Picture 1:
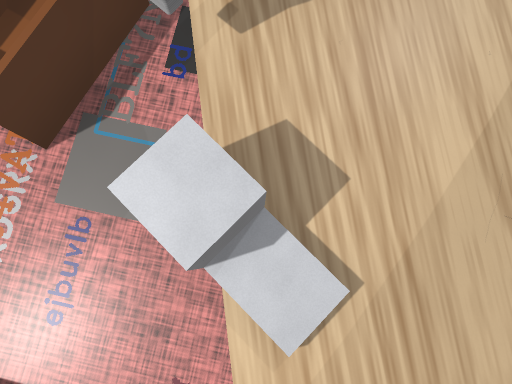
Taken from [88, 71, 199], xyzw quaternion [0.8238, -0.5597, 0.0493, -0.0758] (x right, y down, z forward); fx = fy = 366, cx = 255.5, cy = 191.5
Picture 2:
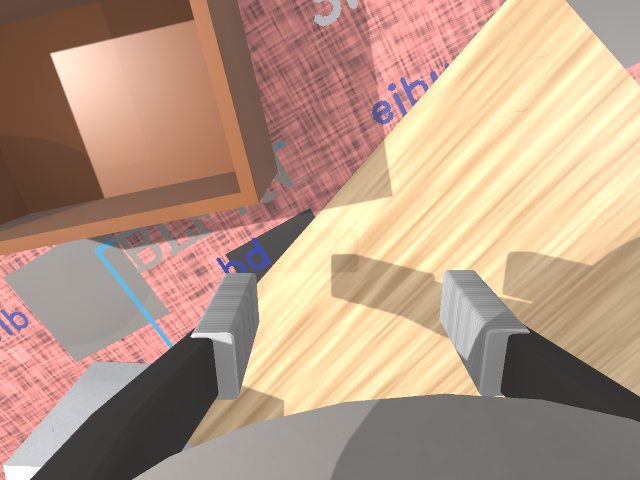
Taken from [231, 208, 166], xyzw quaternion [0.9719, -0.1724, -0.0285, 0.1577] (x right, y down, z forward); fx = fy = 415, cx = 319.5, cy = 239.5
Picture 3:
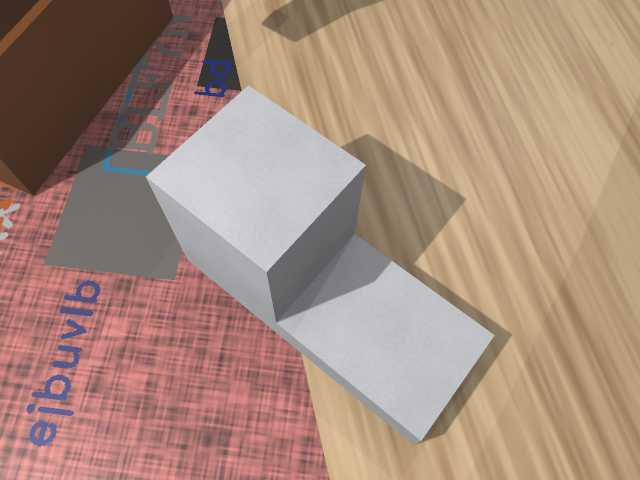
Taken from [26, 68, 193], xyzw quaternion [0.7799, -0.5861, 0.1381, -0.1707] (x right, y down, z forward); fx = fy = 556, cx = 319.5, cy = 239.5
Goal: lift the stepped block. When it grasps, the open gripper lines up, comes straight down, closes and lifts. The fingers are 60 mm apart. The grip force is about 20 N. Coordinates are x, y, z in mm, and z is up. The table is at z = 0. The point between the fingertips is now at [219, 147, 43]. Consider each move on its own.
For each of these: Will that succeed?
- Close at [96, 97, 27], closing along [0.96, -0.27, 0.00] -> Yes
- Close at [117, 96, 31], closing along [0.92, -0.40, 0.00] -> No
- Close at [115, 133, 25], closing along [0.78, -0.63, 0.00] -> No
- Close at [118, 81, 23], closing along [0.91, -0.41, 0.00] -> No
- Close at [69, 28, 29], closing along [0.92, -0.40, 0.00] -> No
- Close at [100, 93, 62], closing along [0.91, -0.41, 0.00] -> No
